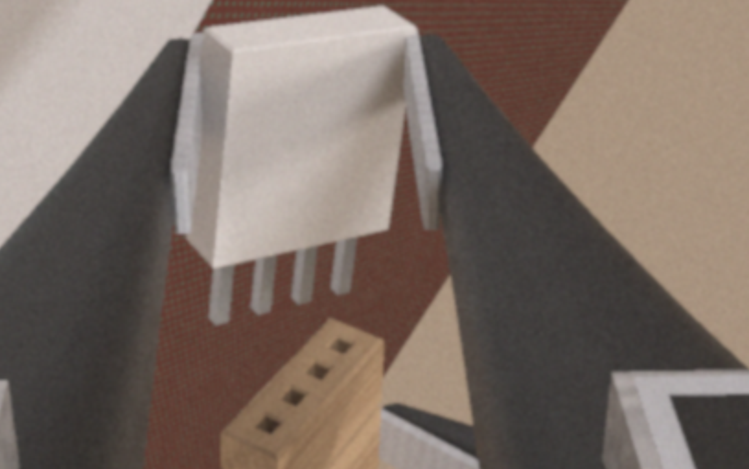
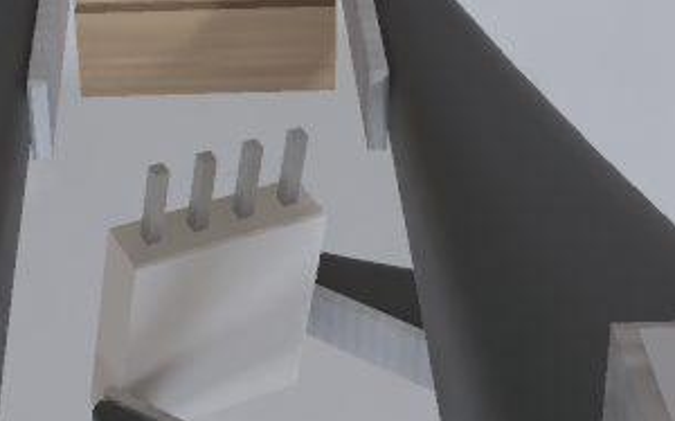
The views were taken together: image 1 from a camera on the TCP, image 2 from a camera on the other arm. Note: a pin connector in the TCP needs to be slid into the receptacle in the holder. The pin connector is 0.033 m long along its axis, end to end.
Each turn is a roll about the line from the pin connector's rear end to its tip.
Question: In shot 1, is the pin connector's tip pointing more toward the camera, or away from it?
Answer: away
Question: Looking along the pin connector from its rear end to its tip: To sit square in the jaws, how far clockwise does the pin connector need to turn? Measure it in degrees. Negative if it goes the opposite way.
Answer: +30.6
